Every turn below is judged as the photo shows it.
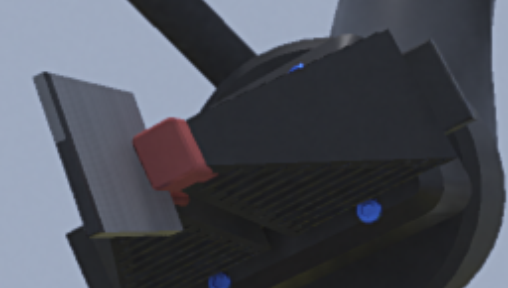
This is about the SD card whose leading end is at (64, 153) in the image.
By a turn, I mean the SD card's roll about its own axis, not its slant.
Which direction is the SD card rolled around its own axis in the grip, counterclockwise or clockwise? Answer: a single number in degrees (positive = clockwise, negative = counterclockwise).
5.1
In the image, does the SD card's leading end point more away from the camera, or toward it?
toward
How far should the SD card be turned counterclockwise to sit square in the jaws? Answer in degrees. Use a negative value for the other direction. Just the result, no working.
5.1
